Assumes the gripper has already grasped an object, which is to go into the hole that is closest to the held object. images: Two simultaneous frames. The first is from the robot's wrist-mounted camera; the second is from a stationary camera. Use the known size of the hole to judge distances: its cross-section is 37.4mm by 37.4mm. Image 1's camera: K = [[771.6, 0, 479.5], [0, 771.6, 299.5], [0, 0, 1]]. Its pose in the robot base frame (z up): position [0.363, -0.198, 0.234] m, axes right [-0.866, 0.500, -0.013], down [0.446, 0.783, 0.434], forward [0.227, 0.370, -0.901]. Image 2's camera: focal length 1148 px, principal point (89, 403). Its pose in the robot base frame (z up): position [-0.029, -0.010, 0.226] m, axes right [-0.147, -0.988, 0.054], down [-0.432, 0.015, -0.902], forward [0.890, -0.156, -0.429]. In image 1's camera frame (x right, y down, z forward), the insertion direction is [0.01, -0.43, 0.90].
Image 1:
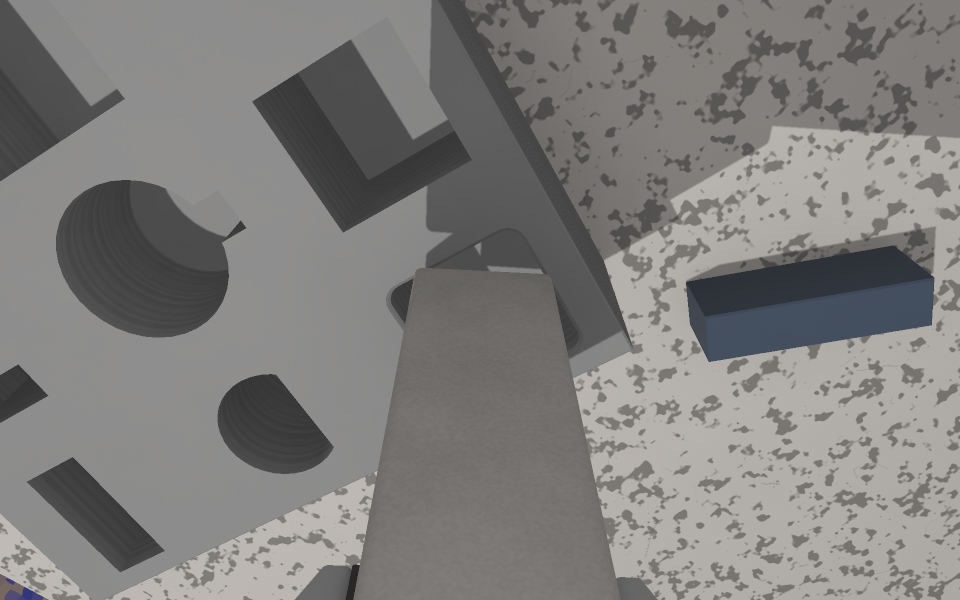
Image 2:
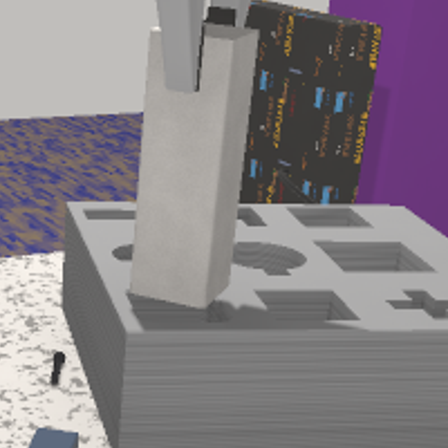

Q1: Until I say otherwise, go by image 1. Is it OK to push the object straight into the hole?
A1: Not yet. Twist the object 33° anticlockwise, as seen from its rear end. Then push it straight in.

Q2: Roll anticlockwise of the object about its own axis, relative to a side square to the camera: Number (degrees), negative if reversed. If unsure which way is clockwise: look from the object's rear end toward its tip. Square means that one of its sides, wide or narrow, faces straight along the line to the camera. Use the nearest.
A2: -3
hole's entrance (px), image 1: (485, 320)
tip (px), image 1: (479, 332)
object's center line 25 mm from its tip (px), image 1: (480, 385)
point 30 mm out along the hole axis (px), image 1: (484, 383)
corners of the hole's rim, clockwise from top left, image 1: (383, 295), (514, 225), (584, 344), (459, 405)
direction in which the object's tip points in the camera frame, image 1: [0.00, -0.43, 0.90]
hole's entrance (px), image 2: (177, 304)
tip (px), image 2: (180, 288)
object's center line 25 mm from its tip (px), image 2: (185, 230)
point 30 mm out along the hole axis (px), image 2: (183, 235)
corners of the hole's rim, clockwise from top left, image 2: (125, 289), (210, 289), (232, 321), (141, 321)
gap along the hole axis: 0.67 cm
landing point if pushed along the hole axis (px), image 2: (178, 303)
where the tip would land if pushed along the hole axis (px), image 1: (480, 319)
